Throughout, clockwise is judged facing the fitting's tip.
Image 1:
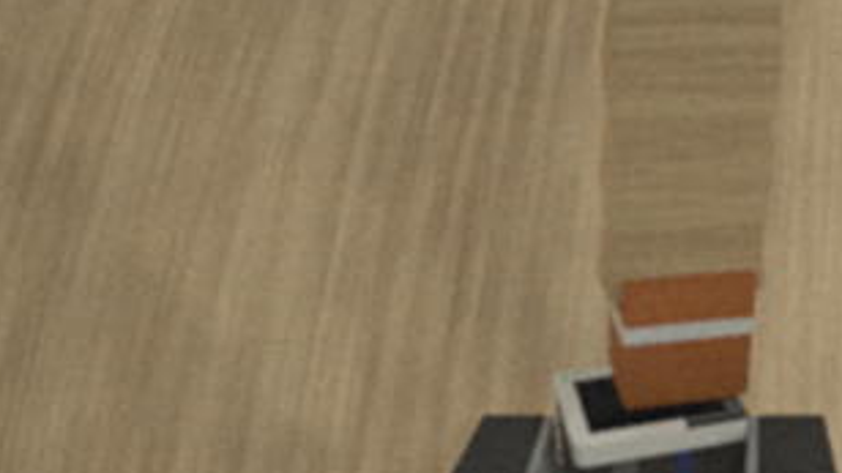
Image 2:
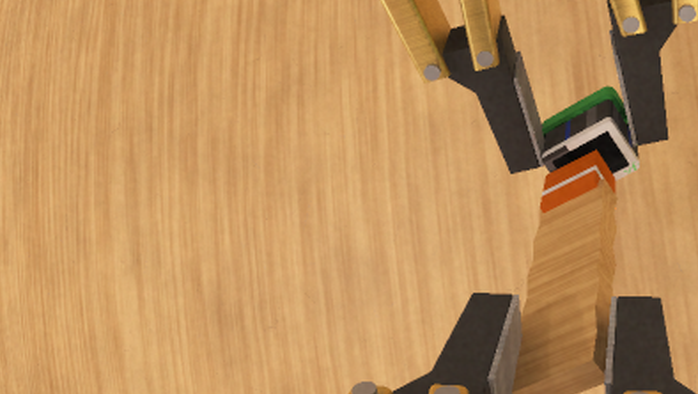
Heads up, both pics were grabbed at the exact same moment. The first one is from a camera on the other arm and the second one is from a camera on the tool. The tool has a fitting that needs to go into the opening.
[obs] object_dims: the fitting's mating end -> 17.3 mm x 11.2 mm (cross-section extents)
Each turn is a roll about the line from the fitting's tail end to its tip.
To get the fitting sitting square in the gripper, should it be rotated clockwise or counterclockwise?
counterclockwise
